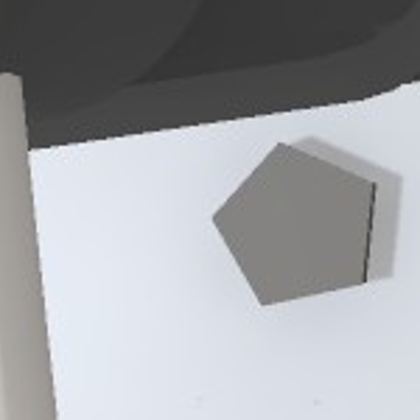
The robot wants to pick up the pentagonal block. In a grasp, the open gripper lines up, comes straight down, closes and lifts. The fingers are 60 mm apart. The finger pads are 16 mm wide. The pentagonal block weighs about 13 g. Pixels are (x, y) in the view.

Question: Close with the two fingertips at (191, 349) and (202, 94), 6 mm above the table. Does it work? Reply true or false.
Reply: false
